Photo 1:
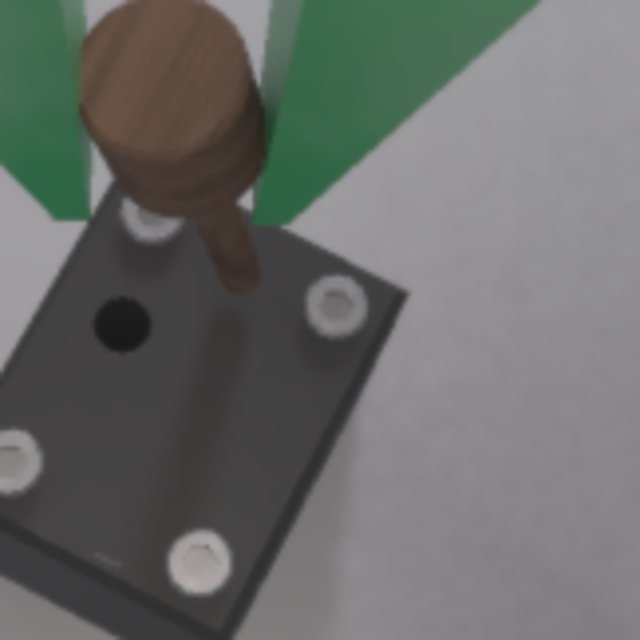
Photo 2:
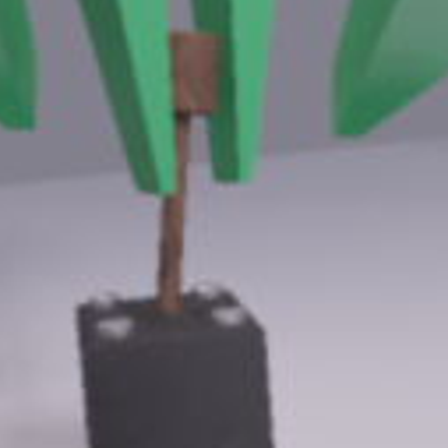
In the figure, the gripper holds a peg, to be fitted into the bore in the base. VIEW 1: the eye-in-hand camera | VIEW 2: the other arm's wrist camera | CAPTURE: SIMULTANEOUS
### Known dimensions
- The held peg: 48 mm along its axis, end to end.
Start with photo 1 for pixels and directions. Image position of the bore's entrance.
(122, 324)

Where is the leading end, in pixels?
(241, 274)

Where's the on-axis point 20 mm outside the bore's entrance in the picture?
(119, 259)

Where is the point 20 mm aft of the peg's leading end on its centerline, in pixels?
(212, 204)

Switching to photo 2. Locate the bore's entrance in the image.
(205, 311)

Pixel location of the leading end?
(167, 313)

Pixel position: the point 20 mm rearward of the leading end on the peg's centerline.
(174, 196)

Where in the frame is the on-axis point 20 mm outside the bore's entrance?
(197, 200)

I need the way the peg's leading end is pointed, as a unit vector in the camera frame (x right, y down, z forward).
[-0.06, 1.00, 0.01]

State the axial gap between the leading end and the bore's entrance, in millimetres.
2

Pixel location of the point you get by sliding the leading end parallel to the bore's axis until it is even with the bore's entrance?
(168, 325)

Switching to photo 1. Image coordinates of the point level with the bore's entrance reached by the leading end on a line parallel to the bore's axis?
(240, 280)

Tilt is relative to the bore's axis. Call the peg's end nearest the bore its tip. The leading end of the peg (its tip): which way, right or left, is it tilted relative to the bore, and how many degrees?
Right, 10°

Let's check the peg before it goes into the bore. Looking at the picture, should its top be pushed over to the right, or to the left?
Right

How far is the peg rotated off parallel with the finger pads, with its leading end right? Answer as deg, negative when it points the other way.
10

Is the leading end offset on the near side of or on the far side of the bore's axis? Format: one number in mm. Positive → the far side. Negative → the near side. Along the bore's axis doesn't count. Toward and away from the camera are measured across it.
5

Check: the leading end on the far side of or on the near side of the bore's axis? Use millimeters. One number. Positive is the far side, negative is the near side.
5

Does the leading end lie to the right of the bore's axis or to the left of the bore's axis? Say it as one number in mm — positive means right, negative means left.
11

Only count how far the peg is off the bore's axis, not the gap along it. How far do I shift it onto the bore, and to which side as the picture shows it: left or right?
11 mm to the left

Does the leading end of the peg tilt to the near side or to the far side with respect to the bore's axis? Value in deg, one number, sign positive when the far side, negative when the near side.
1

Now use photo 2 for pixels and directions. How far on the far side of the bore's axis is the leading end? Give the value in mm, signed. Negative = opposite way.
-10
